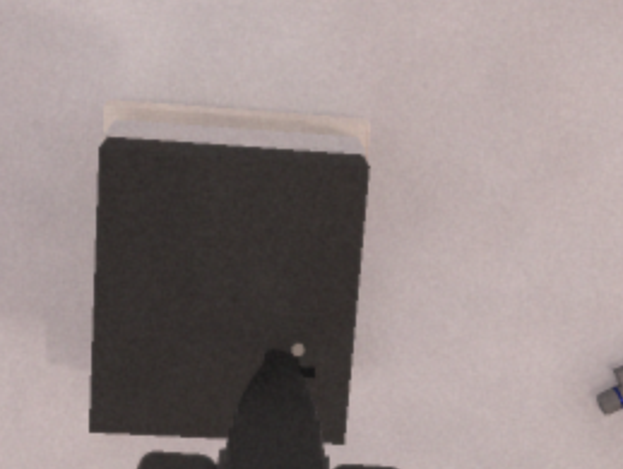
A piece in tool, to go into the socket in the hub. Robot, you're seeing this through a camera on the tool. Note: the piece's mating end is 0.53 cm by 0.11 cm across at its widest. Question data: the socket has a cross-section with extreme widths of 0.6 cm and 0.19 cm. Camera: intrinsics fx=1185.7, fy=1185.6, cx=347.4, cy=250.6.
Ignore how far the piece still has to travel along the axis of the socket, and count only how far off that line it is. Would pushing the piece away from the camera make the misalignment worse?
No
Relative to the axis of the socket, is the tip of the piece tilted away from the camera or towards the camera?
Away
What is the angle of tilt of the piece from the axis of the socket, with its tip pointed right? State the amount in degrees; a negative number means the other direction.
3
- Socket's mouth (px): (296, 371)
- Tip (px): (282, 352)
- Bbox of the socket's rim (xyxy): [276, 364, 315, 378]
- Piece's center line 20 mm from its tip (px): (279, 395)
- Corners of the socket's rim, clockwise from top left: (277, 364), (315, 366), (314, 378), (276, 376)
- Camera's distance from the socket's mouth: 18.9 cm
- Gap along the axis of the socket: 0.10 cm
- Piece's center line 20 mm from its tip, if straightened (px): (285, 399)
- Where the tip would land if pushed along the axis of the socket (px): (282, 350)
